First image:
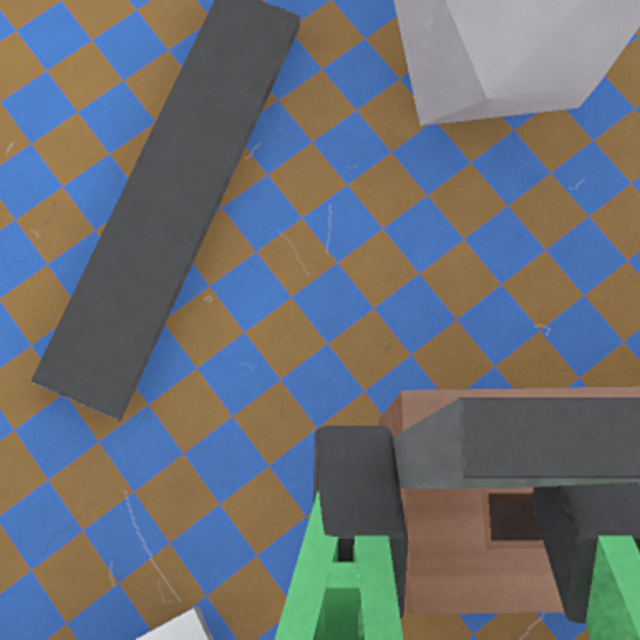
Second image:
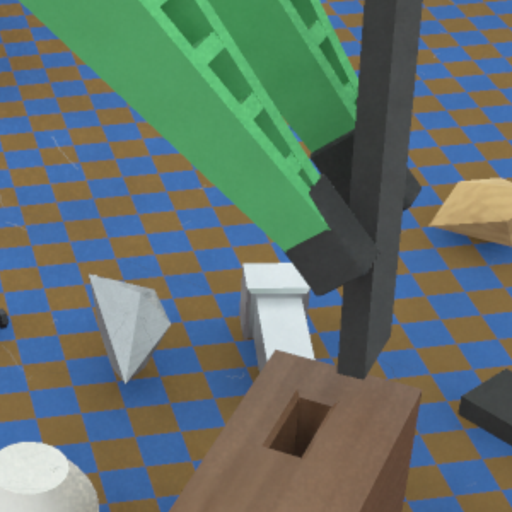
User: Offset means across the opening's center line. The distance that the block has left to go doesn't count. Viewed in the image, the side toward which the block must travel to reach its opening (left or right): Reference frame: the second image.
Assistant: Left

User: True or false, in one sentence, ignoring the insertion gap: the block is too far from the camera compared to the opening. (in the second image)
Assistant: True, it is too far from the camera.

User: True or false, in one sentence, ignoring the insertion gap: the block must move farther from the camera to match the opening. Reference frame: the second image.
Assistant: False, it must not move farther from the camera.

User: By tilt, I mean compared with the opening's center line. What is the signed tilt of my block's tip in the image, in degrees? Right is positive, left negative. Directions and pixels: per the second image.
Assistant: 2°
